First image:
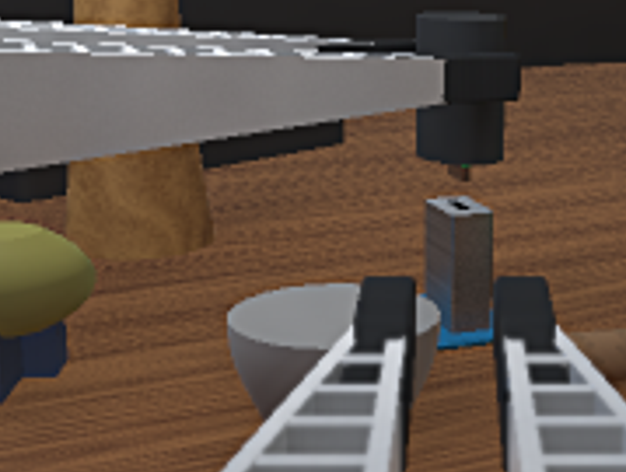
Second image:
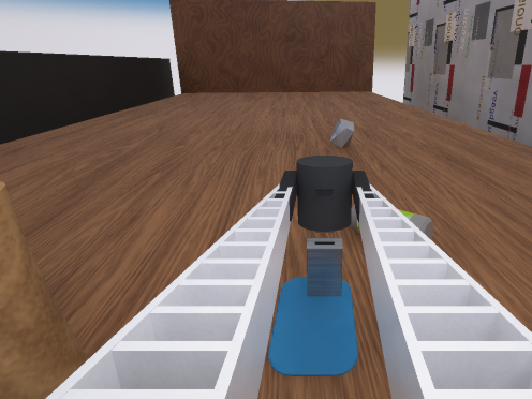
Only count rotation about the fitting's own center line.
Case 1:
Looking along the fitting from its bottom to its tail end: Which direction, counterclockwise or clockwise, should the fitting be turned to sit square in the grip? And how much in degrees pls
0 deg
